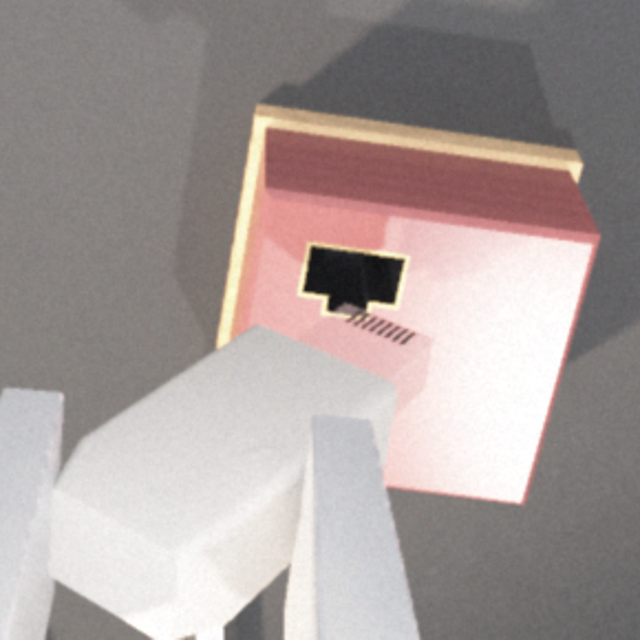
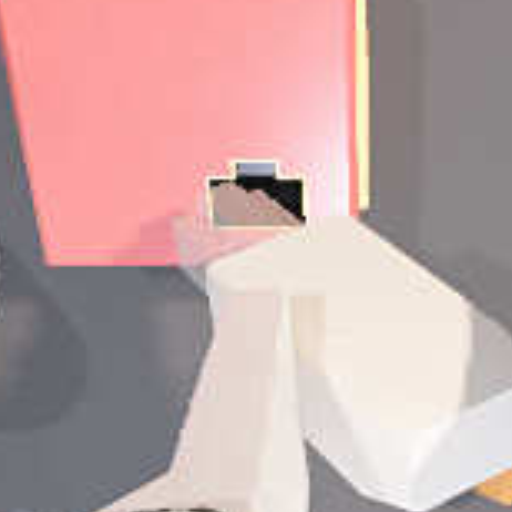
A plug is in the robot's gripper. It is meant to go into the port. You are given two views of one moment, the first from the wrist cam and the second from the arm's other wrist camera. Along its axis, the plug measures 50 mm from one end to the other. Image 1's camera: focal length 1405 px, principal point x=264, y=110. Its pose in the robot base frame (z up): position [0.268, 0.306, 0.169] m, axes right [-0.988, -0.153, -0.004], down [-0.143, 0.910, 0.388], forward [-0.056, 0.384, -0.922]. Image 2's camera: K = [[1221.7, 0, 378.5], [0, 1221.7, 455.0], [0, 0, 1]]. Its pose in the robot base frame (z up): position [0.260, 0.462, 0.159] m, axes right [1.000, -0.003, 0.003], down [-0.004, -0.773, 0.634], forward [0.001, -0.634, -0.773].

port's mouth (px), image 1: x=353, y=275
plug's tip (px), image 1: x=386, y=344
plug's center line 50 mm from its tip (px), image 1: x=110, y=562
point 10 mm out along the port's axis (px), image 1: x=358, y=318
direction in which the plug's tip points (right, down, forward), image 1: [0.55, -0.25, 0.80]
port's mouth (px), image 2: x=257, y=203
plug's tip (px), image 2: x=218, y=228
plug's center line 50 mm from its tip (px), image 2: x=474, y=444
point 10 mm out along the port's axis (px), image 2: x=251, y=242
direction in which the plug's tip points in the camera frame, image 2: [-0.56, -0.52, 0.65]
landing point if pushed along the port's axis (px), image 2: x=227, y=185
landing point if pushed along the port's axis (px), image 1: x=379, y=297

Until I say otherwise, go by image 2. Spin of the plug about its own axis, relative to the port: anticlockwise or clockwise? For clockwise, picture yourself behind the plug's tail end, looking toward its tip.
anticlockwise

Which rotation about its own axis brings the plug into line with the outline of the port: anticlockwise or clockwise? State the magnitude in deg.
clockwise, 3.1 degrees

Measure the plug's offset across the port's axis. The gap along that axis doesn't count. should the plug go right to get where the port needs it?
yes

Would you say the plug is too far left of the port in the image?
Yes

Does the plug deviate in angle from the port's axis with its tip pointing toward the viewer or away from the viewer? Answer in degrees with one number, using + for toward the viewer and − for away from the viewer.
-9.0

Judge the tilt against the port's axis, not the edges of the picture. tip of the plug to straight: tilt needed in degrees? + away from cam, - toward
-9.0°

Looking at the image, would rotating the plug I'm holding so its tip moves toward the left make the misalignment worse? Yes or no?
Yes

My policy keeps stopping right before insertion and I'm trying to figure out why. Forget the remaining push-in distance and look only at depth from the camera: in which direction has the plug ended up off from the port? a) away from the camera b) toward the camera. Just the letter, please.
b
